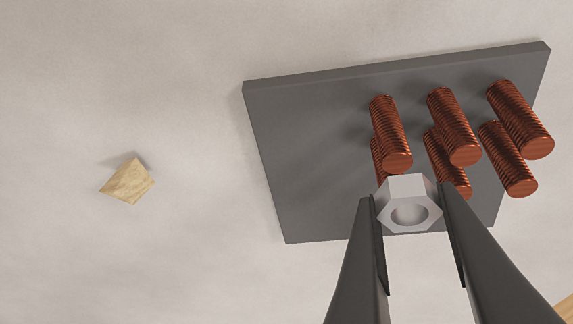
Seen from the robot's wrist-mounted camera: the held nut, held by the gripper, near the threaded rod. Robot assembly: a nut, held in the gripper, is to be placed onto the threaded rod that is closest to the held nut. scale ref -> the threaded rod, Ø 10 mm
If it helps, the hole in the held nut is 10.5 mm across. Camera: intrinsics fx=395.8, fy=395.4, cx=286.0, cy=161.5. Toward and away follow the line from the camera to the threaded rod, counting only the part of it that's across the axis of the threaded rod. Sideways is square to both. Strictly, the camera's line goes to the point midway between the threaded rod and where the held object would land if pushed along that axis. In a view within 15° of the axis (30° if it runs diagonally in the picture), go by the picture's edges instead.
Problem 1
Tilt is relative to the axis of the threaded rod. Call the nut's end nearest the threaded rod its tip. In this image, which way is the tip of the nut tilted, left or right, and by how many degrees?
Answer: Right, 3 degrees
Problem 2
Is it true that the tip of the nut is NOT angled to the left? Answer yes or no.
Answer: yes
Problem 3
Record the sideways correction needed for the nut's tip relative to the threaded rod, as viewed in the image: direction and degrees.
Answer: Left, 3°
